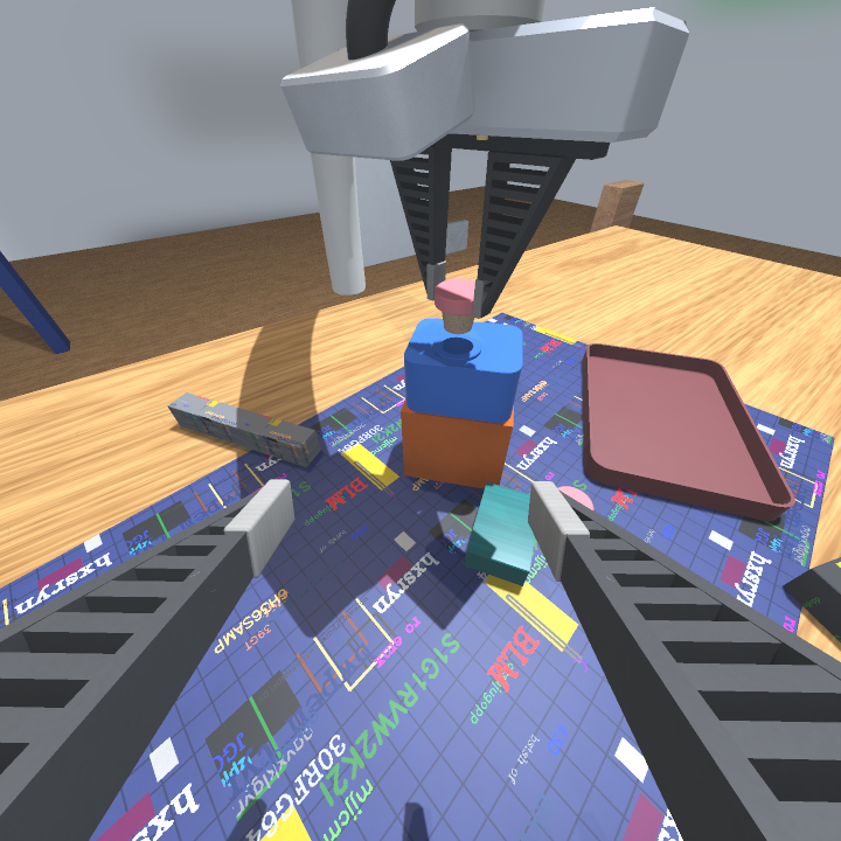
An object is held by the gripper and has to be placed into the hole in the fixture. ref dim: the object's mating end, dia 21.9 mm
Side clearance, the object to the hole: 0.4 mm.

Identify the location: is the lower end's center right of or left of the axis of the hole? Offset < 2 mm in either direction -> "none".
none
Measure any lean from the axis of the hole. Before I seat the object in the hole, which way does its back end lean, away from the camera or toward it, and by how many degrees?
Toward the camera, by 3.8 degrees.
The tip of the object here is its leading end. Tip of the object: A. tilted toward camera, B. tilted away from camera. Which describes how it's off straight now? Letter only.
B
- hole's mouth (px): (456, 345)
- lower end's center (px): (457, 326)
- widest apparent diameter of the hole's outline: 33 px
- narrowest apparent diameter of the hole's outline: 17 px
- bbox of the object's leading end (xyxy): [443, 319, 471, 334]
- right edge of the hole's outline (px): (473, 346)
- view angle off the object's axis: 58.8°
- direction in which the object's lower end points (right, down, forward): [0.03, 0.69, 0.72]
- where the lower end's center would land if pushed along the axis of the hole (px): (456, 346)
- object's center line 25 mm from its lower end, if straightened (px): (460, 289)
